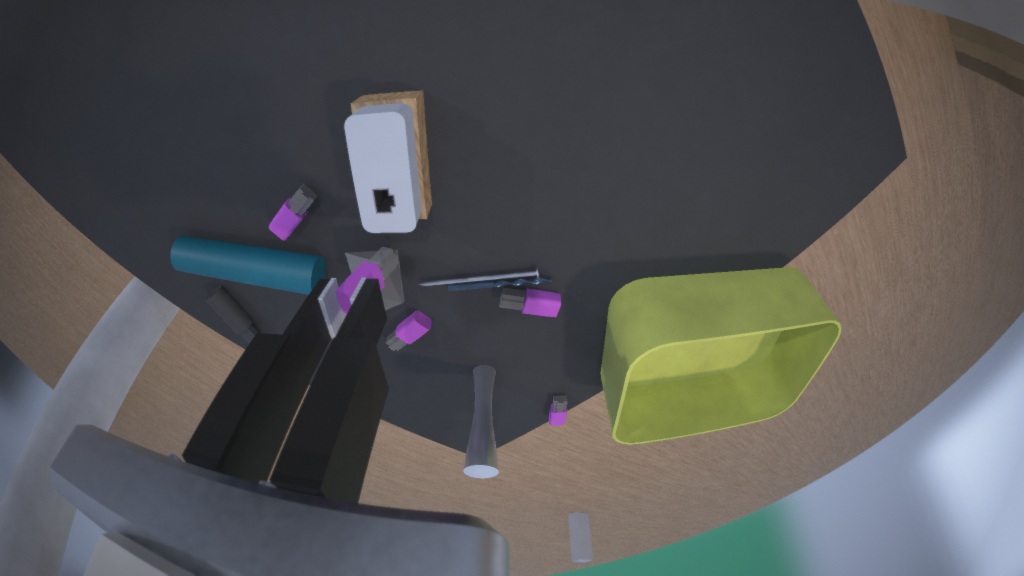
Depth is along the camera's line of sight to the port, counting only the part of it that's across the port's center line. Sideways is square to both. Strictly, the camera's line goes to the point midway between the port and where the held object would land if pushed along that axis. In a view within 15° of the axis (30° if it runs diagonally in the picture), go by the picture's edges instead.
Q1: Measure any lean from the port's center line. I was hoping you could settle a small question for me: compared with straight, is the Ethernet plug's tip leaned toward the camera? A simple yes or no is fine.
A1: Yes
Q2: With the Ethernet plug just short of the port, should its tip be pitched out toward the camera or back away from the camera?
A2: Back away from the camera
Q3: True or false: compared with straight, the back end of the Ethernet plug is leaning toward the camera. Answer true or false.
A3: false
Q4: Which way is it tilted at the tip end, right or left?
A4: right
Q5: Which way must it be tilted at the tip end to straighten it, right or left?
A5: left
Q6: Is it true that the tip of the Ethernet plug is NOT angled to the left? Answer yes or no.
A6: yes
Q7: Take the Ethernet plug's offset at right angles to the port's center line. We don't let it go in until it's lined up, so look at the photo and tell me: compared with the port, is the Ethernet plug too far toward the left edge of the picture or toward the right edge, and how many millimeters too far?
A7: Toward the right edge, 15.1 mm
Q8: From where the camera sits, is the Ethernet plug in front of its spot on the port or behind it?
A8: behind
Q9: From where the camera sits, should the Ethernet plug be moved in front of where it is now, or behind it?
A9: in front
